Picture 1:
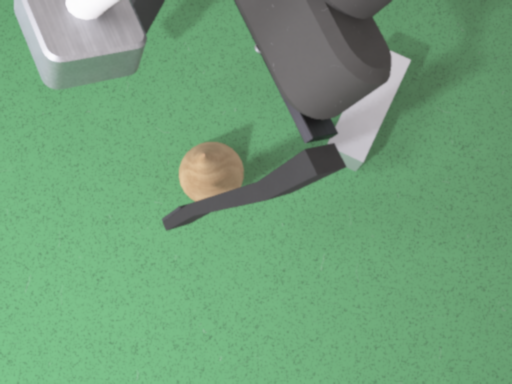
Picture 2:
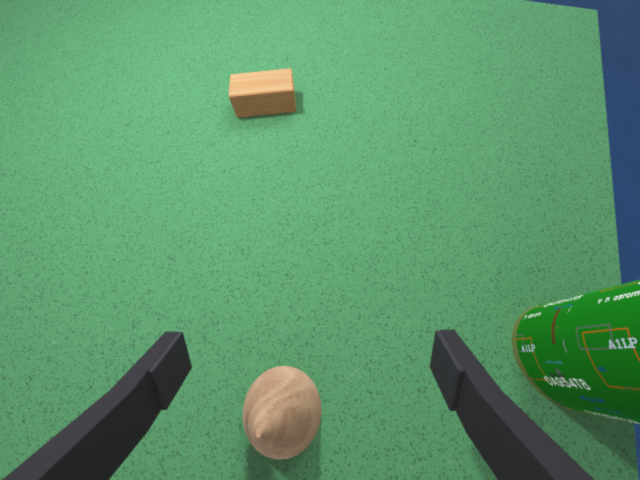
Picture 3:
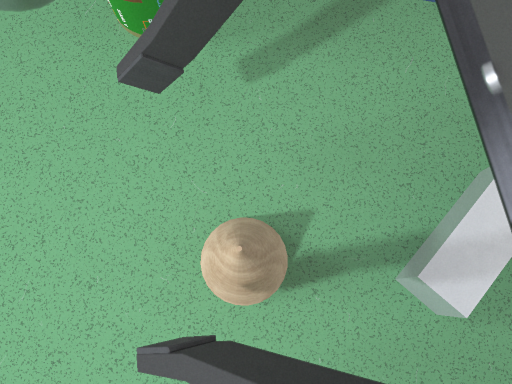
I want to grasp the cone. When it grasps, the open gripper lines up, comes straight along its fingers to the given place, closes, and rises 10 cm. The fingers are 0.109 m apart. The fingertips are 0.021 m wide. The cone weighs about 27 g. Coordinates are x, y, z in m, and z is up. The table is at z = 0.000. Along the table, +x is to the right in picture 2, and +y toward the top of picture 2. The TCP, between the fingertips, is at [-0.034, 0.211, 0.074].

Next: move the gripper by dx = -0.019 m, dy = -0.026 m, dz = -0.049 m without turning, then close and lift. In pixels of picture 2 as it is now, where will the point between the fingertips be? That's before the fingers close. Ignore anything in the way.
[281, 400]

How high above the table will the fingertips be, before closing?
0.025 m

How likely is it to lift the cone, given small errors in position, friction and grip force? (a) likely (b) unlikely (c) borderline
a

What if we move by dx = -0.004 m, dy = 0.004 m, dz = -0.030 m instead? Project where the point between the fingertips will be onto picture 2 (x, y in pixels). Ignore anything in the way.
[306, 342]

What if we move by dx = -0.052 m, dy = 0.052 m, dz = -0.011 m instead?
[222, 252]
